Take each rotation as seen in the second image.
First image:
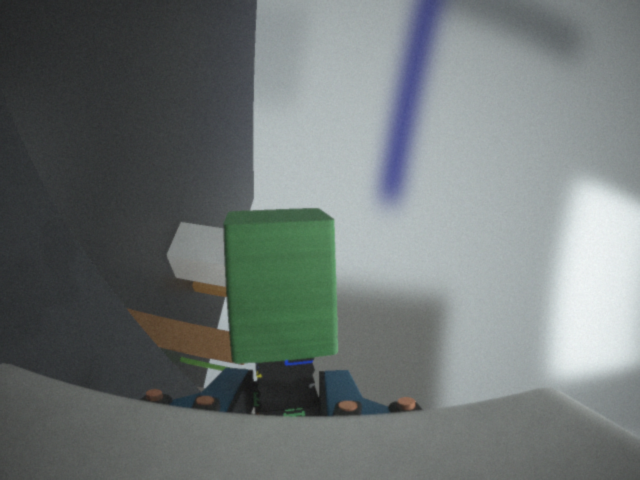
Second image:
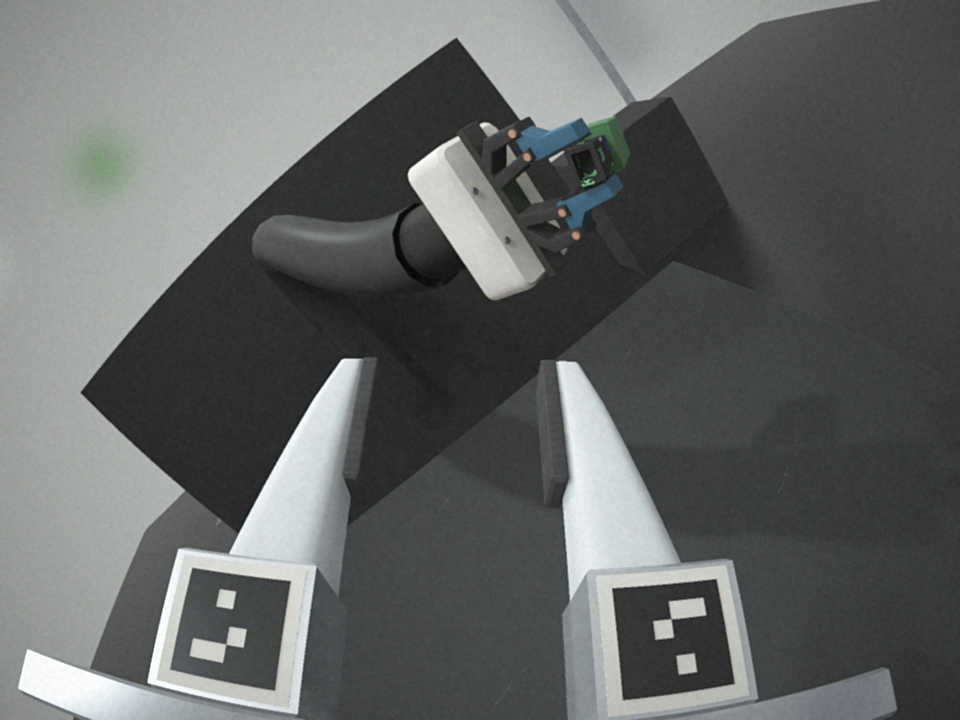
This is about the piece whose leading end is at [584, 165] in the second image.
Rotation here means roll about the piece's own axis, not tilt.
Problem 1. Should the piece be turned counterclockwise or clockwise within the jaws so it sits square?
counterclockwise
